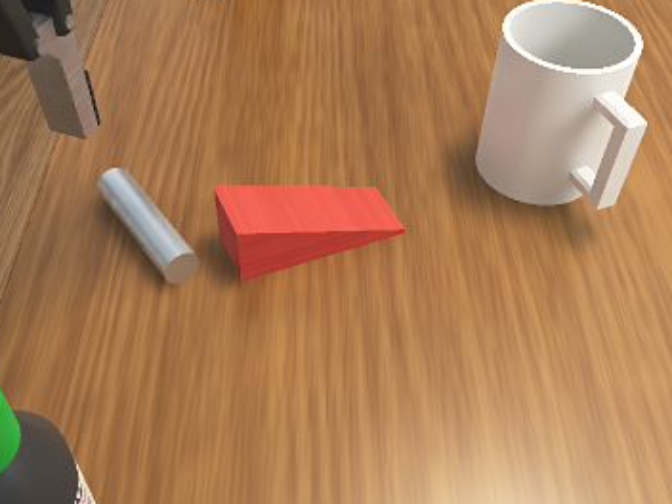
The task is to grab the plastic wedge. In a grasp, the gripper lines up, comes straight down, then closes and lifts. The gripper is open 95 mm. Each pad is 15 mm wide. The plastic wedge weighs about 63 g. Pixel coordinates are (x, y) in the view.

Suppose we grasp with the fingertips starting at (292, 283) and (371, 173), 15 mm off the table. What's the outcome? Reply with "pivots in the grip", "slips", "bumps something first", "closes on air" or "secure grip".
slips
